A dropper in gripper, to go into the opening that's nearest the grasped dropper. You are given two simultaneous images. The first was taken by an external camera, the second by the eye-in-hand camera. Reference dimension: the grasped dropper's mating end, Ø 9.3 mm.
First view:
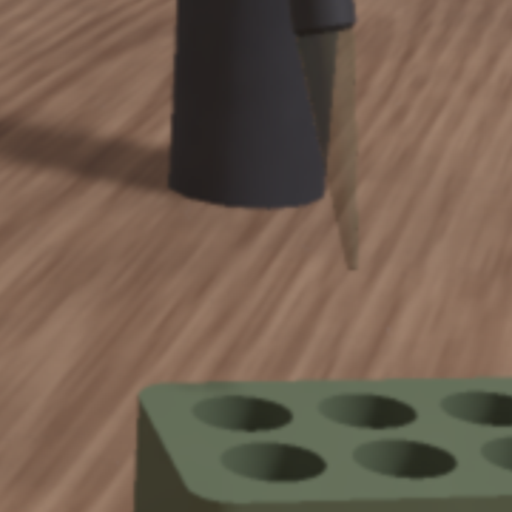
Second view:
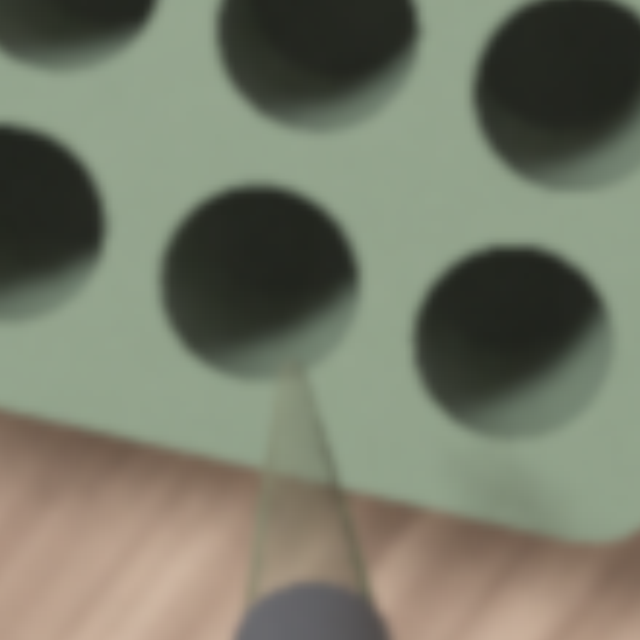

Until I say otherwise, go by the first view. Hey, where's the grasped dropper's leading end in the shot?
[352, 269]
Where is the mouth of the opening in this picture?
[367, 410]
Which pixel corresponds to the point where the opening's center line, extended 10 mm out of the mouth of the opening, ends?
[373, 353]
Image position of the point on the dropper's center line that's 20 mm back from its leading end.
[338, 142]
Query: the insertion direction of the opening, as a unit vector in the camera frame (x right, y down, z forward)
[-0.06, 0.88, 0.48]
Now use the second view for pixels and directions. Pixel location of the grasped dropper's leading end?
[292, 370]
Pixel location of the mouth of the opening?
[259, 283]
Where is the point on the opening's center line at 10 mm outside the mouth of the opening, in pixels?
[250, 307]
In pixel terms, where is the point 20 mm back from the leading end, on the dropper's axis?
[302, 506]
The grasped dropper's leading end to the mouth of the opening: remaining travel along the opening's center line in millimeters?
23.9 mm
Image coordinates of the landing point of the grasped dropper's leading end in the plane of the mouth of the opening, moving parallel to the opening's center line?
[311, 305]
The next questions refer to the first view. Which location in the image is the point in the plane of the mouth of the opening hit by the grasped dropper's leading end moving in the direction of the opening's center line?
[339, 409]
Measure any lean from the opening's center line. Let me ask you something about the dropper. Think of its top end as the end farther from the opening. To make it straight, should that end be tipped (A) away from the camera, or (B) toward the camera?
B
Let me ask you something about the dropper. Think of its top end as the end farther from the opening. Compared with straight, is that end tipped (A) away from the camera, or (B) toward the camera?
A
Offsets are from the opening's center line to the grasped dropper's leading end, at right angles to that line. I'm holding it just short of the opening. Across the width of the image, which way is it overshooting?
To the left.
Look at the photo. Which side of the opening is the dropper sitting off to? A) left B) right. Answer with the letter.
A
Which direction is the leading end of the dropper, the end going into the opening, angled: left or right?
right
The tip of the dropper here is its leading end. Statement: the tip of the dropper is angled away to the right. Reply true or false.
true
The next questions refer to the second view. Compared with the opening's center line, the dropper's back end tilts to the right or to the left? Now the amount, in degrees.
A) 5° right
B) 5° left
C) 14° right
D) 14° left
A
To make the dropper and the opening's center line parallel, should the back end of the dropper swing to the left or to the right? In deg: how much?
5° left
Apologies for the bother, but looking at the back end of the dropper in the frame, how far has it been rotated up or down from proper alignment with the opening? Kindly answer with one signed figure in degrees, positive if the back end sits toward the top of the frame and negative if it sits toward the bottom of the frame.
-15°
